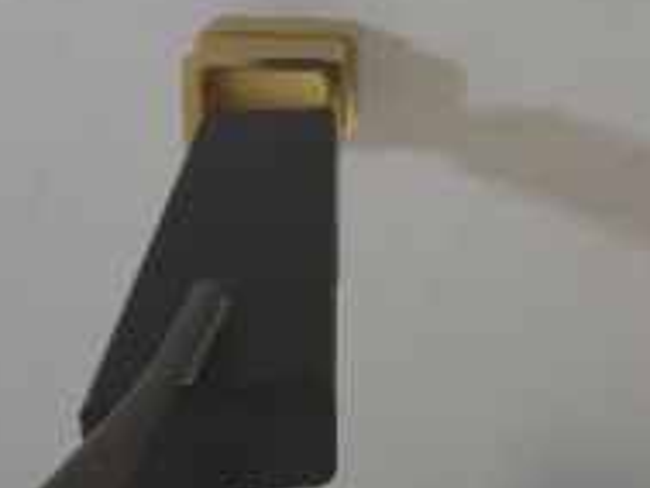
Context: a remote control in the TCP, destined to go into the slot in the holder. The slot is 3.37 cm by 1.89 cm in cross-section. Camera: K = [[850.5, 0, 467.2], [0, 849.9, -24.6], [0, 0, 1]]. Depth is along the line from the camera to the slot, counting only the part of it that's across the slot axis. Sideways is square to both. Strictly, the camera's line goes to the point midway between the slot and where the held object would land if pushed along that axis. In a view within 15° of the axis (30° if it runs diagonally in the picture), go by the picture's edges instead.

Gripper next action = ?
Tilt the remote control's rear end 6.2° left, pivoting on its leading end. Twist it 2.0° clockwise, as seen from its rear end. Move the remote control 6.2 mm left and 3.4 mm away from the camera. Then slide it straight in.

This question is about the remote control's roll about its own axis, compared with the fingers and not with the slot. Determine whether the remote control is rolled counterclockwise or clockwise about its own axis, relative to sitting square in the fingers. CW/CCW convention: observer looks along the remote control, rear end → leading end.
Clockwise

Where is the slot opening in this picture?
(262, 106)

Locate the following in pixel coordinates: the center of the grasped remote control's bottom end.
(270, 142)

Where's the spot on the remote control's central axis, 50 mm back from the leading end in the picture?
(249, 254)

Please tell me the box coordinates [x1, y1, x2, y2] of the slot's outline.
[198, 71, 325, 141]

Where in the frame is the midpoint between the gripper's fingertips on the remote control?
(232, 355)

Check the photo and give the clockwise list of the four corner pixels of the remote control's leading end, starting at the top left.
(199, 111), (337, 105), (339, 171), (204, 179)

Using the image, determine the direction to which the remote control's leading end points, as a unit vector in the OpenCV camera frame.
[-0.14, -0.22, 0.96]

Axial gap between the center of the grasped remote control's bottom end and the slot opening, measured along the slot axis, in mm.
25.8 mm

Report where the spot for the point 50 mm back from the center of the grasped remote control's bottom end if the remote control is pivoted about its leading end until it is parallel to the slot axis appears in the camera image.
(220, 245)

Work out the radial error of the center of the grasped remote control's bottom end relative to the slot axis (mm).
7.0 mm
